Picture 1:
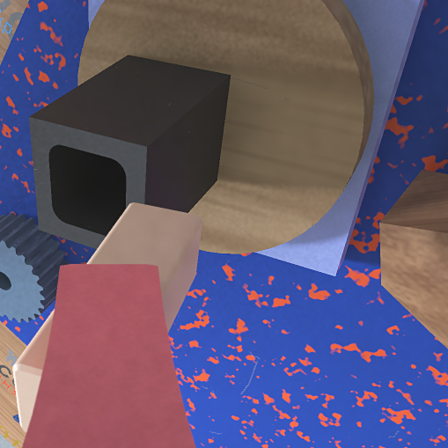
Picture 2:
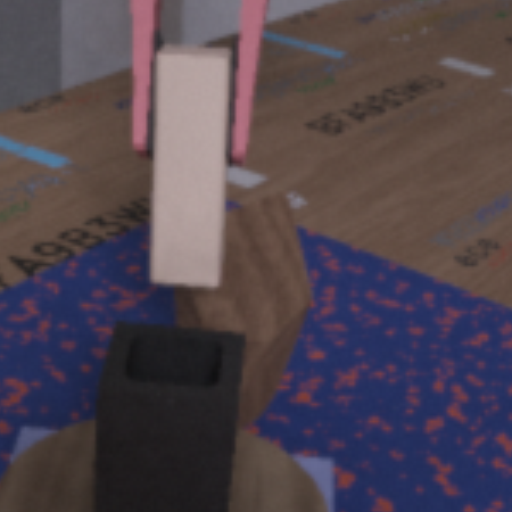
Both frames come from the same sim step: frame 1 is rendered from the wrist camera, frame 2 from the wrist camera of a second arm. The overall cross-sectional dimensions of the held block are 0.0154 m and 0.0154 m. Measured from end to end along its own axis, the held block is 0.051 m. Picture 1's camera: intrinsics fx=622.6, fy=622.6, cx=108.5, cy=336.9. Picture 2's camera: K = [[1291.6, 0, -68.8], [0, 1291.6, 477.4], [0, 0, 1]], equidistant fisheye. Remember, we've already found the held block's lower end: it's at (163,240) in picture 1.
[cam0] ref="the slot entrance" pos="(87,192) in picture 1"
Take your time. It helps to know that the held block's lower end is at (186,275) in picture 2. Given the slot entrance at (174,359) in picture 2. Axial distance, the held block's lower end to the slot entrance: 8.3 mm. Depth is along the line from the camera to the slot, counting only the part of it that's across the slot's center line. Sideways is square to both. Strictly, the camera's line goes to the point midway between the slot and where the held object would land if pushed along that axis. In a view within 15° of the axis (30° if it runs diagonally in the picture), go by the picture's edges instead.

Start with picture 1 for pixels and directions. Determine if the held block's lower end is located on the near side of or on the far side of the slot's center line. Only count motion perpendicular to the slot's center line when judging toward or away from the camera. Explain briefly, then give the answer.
Picture 1: tip at (163,240), slot at (87,192)
Picture 2: tip at (186,275), slot at (174,359)
Let g be the gap along the axis, d the offset away from picture 1's camera, and s the offset downward in picture 1
s ≈ 18.6 mm
In picture 1 it looks -6.1 mm out along the axis: 0.68 g + 0.73 d - 0.07 s = -6.1
In picture 2 it looks 19.0 mm out along the axis: 0.86 g - 0.33 d + 0.38 s = 19.0
Solving: g = 8.4 mm, d = -14.4 mm
=> near side

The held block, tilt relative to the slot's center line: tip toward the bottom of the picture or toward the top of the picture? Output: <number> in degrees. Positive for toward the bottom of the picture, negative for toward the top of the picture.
-6

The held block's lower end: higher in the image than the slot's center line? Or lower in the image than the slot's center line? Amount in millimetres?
18.6 mm lower

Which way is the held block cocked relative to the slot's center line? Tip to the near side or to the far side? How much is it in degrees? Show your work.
Tip at (163,240)
10 mm back along its center line: (147,266)
If it were straight, that would be at (140,265)
The difference has a component of 4.0 px to the near side
At about 3.78 px/mm, that's 4.0 / 3.78 = 1.1 mm
Its back end leans asin(1.1 / 10) = 6° that way, so its tip points to the far side
=> 6° to the far side

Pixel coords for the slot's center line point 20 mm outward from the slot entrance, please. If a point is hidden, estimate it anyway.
(36,235)

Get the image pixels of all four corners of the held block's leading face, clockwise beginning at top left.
(132,203), (200,216), (193,275), (130,261)

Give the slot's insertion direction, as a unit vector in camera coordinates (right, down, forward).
[0.50, -0.59, 0.64]

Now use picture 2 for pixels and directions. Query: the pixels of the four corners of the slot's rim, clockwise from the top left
(133,332), (224,341), (218,389), (121,379)

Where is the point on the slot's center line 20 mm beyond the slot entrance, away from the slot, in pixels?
(179,275)

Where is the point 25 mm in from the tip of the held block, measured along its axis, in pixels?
(191,167)

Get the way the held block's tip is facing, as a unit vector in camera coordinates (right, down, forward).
[0.03, 0.89, 0.46]

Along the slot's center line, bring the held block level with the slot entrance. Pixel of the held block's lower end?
(184,308)

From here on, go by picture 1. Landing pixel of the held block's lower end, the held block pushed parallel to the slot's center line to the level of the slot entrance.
(180,221)

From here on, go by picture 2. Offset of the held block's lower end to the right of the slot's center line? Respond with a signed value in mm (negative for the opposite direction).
1.6

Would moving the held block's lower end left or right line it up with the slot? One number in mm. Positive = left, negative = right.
1.6
